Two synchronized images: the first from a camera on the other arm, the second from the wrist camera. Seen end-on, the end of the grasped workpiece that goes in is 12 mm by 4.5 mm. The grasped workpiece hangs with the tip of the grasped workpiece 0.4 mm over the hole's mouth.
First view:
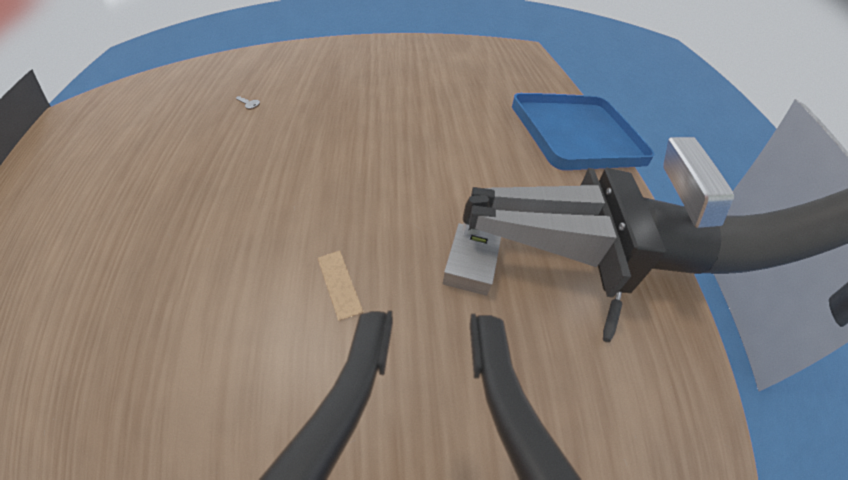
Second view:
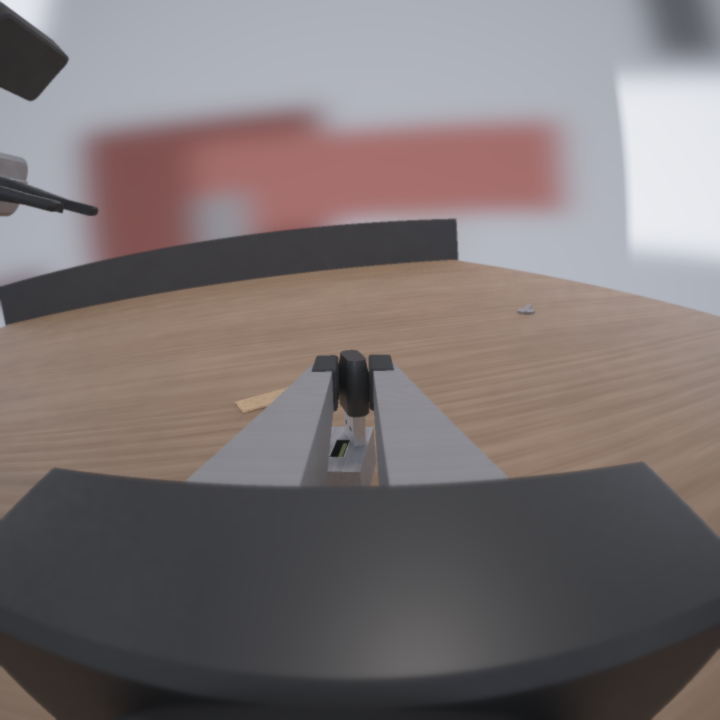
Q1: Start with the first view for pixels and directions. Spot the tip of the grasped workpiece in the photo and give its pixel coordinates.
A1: (470, 232)
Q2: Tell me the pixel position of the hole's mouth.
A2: (478, 239)
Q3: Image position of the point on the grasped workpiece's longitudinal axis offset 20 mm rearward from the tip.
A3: (475, 211)
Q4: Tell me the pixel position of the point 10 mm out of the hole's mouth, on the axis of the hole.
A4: (481, 230)
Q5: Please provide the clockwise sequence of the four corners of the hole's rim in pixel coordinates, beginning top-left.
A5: (470, 234), (488, 238), (487, 244), (469, 239)
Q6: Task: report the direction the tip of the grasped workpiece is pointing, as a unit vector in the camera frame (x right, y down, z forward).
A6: [-0.07, 0.65, 0.76]
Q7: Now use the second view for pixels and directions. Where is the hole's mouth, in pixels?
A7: (340, 448)
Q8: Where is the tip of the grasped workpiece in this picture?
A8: (354, 438)
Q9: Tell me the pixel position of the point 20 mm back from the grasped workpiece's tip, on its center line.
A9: (353, 387)
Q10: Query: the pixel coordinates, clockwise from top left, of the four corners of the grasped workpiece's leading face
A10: (344, 431), (355, 430), (365, 445), (353, 447)
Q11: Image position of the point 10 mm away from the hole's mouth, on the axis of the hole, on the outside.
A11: (337, 422)
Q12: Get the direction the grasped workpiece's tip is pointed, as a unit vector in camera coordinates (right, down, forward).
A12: [0.01, 0.95, 0.31]
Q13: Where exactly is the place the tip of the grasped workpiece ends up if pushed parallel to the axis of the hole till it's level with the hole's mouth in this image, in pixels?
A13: (354, 439)
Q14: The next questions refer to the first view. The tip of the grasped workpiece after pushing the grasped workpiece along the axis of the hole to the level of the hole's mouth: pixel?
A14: (470, 232)
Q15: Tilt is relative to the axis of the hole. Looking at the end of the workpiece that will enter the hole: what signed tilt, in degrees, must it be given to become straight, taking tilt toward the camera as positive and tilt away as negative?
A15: -4°
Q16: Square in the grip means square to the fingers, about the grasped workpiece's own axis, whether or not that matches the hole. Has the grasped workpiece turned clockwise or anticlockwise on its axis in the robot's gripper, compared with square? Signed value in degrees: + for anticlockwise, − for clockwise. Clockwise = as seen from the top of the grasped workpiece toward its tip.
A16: 17
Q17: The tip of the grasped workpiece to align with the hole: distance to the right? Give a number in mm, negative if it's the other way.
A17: 6.7
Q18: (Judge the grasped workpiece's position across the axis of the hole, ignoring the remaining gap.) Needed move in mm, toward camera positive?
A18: 4.1 mm
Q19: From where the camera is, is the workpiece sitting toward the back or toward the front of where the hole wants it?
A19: back
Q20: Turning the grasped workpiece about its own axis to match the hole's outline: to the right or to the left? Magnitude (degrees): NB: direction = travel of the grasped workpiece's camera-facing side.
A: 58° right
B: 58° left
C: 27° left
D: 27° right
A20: C
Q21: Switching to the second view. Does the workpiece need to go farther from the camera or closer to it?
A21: Closer to the camera, by 5.4 mm.
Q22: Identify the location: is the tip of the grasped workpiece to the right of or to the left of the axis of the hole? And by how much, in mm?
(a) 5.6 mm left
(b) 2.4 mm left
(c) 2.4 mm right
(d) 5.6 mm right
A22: d
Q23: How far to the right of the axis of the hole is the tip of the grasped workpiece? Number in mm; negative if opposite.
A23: 5.6
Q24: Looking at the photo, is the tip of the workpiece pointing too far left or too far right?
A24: It's pointing too far left.
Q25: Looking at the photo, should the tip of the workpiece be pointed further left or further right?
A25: It should be pointed further right.
